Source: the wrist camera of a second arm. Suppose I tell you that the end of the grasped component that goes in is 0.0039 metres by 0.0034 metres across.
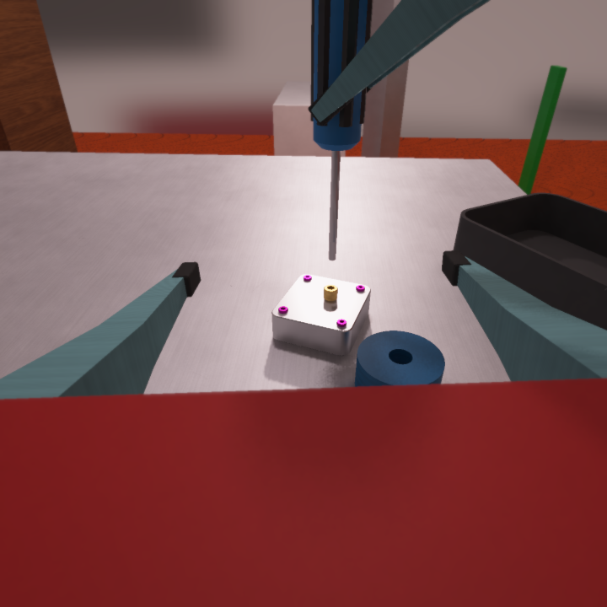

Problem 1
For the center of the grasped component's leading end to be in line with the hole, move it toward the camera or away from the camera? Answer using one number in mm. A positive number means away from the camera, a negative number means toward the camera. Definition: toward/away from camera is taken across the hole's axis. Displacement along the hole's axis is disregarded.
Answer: 0.0
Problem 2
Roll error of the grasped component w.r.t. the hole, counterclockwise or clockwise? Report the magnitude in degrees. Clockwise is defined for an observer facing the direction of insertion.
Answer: Hard to tell from this view: somewhere between 22° clockwise and 37° counterclockwise. I'd look again from closer, or from another side.
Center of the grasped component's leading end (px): (332, 259)
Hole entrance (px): (330, 287)
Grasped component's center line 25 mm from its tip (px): (333, 210)
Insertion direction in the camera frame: [-0.01, 0.83, 0.55]
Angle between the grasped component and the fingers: 47°
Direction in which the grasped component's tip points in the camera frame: [0.00, 0.83, 0.55]
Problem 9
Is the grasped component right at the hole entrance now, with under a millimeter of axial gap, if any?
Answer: No
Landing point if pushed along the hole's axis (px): (330, 287)
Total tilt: 0°
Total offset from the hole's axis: 0.0 mm
